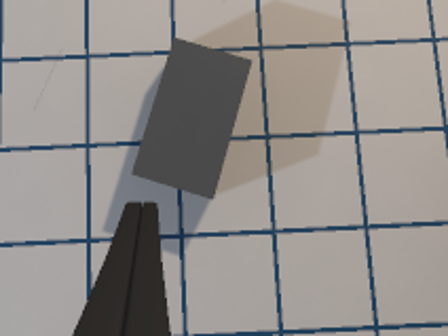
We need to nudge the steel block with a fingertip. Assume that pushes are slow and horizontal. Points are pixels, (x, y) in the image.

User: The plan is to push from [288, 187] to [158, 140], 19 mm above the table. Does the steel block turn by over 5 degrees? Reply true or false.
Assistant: true
